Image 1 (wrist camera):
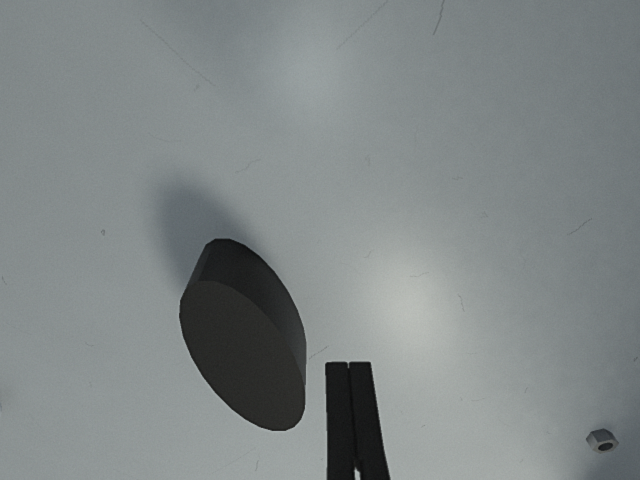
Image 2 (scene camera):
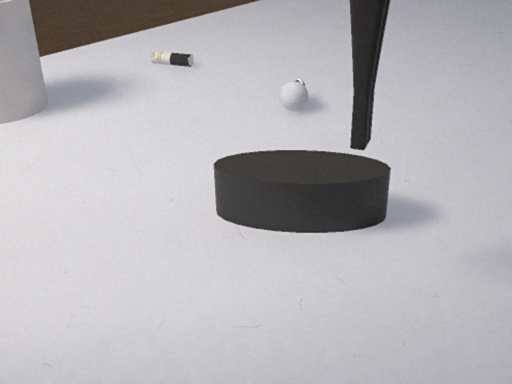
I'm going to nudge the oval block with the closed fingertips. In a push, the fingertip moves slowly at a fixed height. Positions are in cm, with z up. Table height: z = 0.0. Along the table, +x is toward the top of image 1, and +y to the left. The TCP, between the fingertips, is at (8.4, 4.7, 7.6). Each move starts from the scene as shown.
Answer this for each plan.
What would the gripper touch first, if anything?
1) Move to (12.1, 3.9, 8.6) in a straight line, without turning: Nothing
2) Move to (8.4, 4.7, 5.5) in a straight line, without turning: Nothing
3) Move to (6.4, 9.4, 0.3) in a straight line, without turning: The oval block
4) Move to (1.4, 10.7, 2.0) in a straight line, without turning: The oval block
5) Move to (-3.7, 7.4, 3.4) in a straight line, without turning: Nothing
